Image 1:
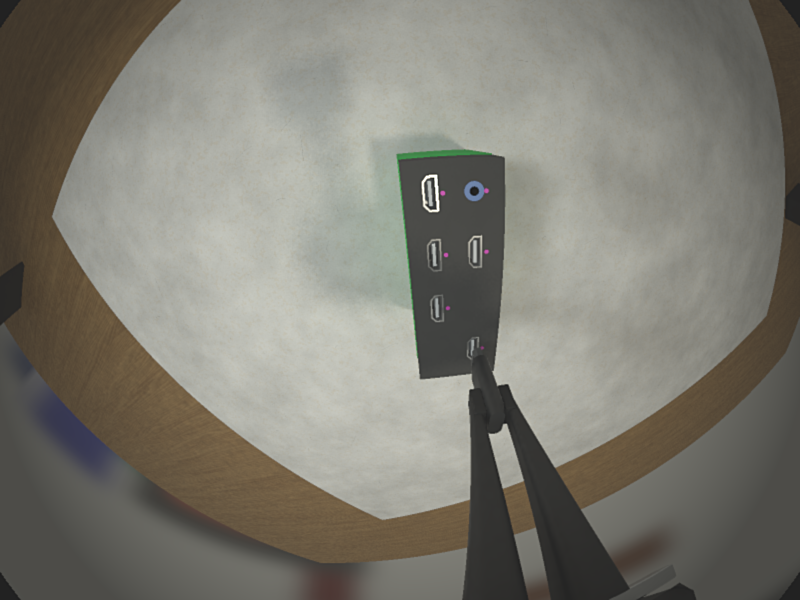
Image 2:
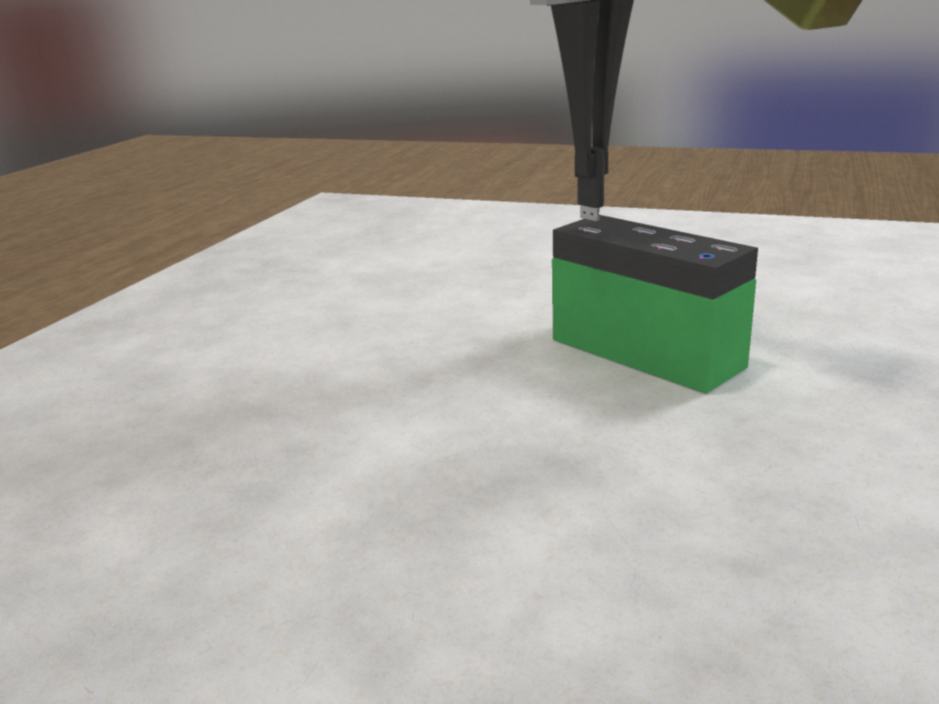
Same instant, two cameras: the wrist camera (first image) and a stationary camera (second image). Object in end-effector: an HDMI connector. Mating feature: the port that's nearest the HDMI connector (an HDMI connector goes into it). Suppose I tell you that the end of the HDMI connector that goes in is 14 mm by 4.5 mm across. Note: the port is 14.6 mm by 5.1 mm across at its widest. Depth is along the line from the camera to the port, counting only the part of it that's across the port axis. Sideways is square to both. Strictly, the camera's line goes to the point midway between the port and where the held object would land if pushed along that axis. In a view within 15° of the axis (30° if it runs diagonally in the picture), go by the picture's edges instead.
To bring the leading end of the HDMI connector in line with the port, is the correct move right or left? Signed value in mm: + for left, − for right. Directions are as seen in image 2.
-0.1
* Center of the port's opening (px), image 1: (472, 348)
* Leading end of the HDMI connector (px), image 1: (475, 357)
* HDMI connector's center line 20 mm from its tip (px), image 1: (483, 383)
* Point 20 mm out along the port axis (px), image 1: (480, 373)
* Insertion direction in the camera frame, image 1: [-0.02, -0.50, 0.87]
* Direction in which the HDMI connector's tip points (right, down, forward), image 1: [-0.02, -0.50, 0.87]
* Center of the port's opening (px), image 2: (590, 229)
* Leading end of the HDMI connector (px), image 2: (590, 218)
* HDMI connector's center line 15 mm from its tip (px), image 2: (590, 196)
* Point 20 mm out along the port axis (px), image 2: (590, 199)
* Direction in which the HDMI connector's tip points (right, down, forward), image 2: [0.05, 0.91, 0.42]
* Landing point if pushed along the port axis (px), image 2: (590, 229)
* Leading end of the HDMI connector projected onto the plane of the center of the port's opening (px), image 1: (472, 348)
